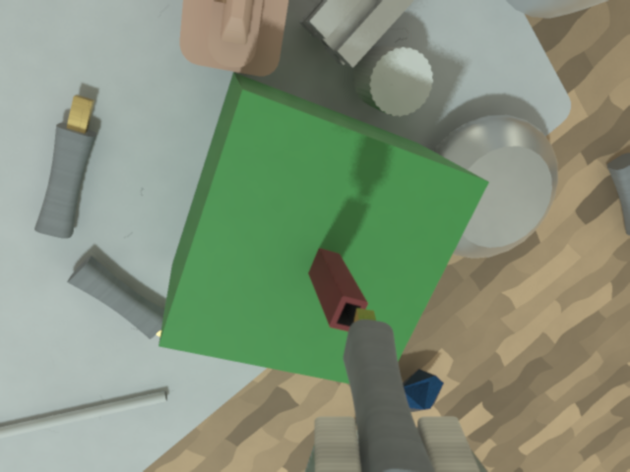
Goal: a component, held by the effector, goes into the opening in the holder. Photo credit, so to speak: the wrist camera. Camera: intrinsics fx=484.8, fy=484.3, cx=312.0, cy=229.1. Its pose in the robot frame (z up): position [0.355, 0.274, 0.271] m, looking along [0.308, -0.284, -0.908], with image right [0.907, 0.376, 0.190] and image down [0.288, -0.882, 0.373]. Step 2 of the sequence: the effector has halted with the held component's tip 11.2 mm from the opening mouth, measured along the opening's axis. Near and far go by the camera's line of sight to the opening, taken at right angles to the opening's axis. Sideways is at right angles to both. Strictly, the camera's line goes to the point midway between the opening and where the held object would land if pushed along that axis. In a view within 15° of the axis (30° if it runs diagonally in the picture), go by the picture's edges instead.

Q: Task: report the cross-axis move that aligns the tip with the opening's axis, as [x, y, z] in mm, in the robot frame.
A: [0.1, -5.1, 0.0]

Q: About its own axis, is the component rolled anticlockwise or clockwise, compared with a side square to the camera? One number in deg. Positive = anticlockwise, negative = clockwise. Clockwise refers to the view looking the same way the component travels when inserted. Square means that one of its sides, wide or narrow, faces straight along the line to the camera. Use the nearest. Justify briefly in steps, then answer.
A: Across its tip, its midline runs from [354, 318] to [370, 321]
Square to the camera, that would run from [354, 321] to [370, 318]
So it's rolled about 21° clockwise
Answer: -21

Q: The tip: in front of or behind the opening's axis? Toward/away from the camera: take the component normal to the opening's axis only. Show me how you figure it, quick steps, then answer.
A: Tip at [362, 320], opening at [348, 314]
Gap along the axis ≈ 11.2 mm
Pushed straight in, it lands at [353, 303]
Its miss has a component of 8.1 px toward the viewer
Scale that way ≈ 2.3 px/mm
Offset = 8.1 / 2.3 = 3.5 mm
Answer: in front

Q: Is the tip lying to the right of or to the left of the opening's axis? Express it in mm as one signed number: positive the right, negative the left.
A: 3.6

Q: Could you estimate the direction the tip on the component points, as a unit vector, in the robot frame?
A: [0.20, 0.01, -0.98]

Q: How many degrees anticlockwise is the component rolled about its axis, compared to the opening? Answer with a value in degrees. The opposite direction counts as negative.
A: 12

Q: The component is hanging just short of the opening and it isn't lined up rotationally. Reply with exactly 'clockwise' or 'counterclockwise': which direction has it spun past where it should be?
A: counterclockwise

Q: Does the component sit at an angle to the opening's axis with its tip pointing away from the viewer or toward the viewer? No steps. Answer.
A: away

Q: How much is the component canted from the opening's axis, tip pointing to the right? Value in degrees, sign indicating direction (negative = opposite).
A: 8
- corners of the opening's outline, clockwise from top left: [345, 302], [361, 306], [351, 327], [336, 323]
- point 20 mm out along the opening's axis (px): [364, 347]
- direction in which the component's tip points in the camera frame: [0.00, -0.31, 0.95]
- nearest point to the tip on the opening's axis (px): [357, 332]
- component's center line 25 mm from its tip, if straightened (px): [387, 366]
